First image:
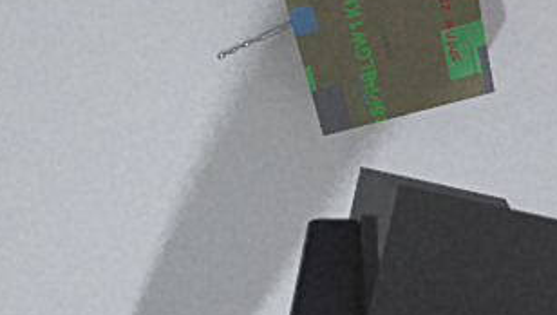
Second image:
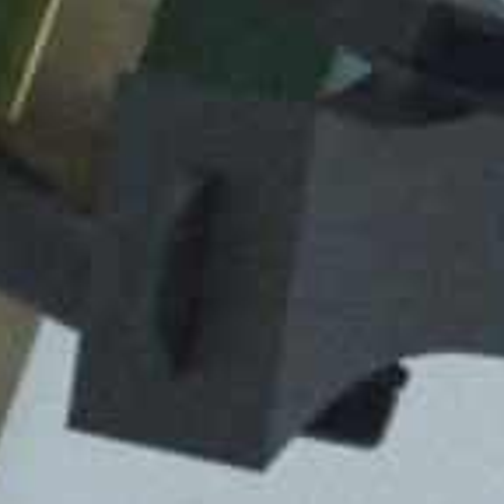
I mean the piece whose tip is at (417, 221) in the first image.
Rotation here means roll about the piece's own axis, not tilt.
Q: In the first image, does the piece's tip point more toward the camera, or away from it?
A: away

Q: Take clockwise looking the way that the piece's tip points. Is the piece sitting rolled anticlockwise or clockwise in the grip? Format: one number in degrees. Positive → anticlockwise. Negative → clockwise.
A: -12.5
